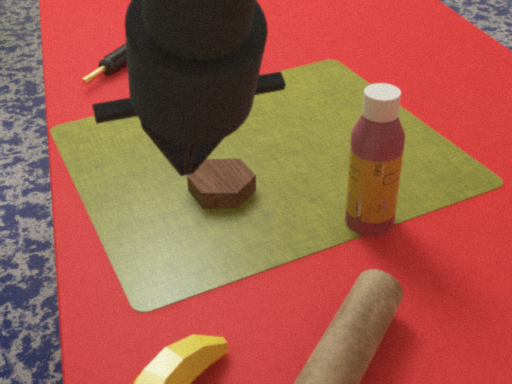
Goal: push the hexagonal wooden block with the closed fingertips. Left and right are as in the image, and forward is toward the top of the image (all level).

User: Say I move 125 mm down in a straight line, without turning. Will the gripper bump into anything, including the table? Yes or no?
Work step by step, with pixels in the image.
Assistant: Path of the gripper's tip: (186, 171) to (200, 310)
Height above the table: 135 mm to 10 mm
Nothing is in the way.
Answer: No
